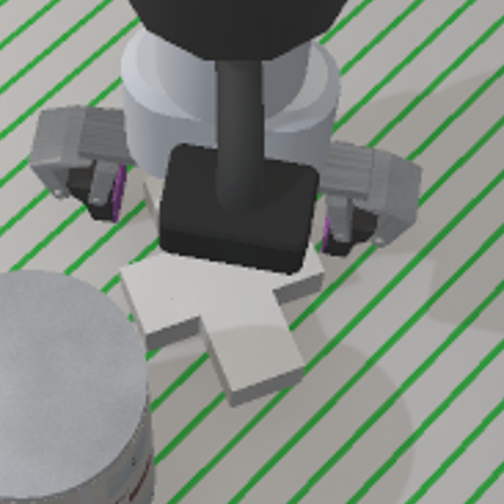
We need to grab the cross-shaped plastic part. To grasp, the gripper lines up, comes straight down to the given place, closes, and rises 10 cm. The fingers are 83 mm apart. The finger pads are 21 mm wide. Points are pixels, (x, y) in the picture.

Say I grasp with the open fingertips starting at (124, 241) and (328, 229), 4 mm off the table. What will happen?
It's held firmly, and lifts cleanly.
